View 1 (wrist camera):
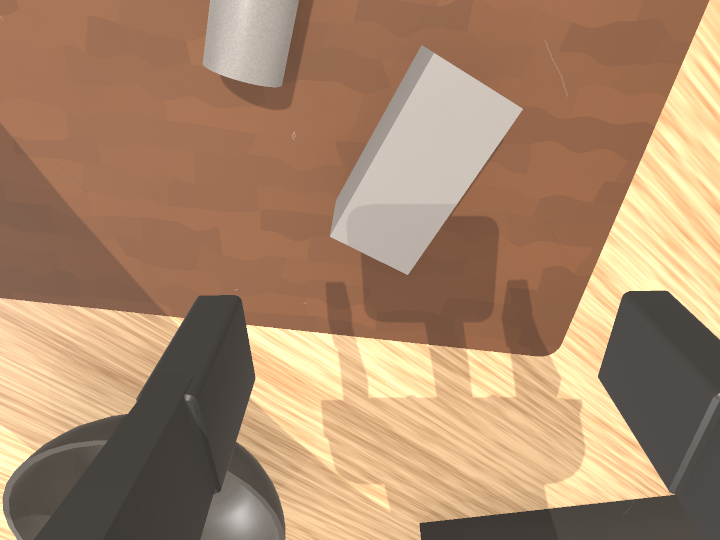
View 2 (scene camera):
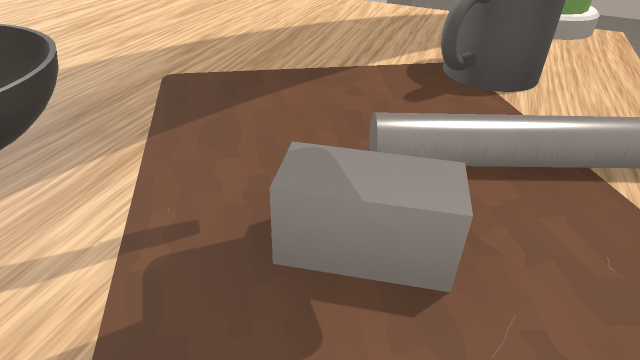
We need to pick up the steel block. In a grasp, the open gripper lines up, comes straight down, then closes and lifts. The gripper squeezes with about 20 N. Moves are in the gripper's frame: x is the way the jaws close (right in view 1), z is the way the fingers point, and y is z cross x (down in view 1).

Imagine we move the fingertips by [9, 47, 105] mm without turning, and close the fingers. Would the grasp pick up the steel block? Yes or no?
No

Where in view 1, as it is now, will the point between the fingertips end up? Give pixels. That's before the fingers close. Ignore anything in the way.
[415, 273]

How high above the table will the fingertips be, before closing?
9 mm

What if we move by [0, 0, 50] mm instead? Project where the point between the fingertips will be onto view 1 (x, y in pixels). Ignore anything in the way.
[407, 227]

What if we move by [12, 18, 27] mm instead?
[458, 328]
